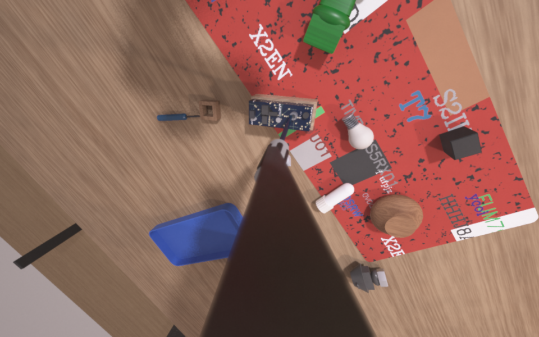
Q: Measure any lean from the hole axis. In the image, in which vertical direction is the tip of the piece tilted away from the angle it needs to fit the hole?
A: Up
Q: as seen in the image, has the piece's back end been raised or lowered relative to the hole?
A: it's been lowered.
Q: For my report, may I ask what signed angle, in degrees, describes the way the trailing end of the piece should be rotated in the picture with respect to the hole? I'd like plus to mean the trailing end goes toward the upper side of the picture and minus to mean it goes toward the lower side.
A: +3°
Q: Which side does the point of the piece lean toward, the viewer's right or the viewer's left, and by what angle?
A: The viewer's left, 4°
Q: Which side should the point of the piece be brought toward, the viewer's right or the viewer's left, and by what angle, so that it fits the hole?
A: The viewer's right, 4°
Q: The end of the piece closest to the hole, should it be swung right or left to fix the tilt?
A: It should be swung right.
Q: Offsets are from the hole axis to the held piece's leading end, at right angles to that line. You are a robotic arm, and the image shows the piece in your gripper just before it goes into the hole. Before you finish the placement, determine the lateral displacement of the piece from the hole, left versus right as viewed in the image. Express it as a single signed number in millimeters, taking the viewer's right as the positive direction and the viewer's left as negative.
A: -2 mm
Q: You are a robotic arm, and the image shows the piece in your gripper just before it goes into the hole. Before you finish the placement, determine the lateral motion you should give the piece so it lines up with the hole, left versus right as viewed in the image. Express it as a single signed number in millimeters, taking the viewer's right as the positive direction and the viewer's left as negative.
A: +2 mm
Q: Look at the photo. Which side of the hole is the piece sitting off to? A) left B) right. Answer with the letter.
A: A
